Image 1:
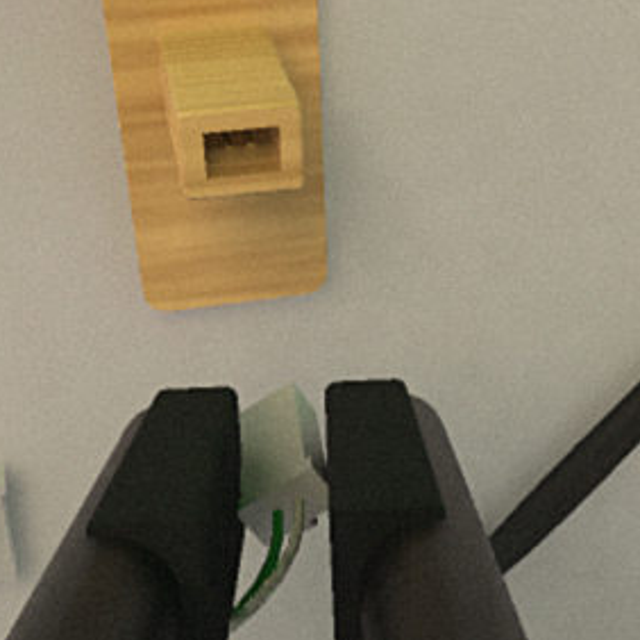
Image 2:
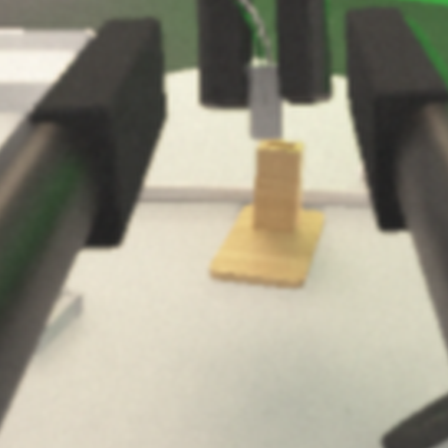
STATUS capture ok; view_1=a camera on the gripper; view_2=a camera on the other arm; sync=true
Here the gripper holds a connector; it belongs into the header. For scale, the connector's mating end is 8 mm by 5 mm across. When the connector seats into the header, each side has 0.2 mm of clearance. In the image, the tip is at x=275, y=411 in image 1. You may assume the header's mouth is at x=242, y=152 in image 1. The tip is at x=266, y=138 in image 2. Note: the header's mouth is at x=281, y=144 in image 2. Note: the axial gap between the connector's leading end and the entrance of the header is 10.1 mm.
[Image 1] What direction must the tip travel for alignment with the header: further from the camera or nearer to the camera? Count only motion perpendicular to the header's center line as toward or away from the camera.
nearer

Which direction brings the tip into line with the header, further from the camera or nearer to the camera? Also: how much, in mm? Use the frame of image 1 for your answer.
27.9 mm nearer

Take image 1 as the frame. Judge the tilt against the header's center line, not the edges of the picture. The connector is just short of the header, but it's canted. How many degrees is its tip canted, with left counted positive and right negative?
-4°

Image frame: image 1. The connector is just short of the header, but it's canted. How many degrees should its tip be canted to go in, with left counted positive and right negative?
+4°

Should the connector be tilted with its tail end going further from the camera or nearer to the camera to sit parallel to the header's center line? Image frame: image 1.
further

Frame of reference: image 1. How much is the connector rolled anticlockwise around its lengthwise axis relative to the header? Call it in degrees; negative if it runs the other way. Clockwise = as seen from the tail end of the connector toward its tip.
+30

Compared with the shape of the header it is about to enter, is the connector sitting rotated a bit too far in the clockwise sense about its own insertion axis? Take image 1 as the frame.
No

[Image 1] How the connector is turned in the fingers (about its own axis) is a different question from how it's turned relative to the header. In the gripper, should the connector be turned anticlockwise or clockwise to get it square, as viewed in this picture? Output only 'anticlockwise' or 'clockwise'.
clockwise

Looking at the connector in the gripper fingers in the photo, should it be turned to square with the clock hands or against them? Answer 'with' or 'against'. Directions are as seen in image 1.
with
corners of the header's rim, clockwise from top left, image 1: x=202, y=133, x=279, y=125, x=282, y=171, x=206, y=179
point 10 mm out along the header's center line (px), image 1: x=256, y=193
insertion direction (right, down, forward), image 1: [-0.23, -0.58, 0.78]
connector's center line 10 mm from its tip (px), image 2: x=265, y=101
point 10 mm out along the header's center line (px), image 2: x=282, y=112
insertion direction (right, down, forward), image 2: [-0.06, 0.99, 0.16]
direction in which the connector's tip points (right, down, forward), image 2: [0.01, 1.00, 0.04]
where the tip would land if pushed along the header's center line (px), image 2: x=264, y=175
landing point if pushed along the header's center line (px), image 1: x=262, y=364

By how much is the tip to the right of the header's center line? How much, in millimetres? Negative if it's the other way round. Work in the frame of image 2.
-4.3

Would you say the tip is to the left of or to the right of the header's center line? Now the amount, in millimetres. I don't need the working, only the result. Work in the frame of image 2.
4.3 mm left
